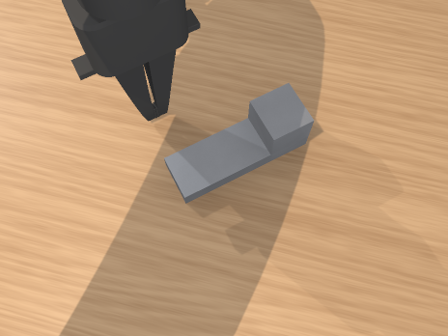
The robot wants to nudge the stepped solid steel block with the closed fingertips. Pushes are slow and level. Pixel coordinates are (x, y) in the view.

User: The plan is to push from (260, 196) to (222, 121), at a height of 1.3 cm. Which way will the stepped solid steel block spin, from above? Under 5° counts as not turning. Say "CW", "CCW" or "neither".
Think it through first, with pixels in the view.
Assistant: In the view, it goes mostly up.
The center of mass is at (252, 139).
The push's line passes left of the center of mass.
Pushing up, left of the center of mass, turns it clockwise.
Answer: CW
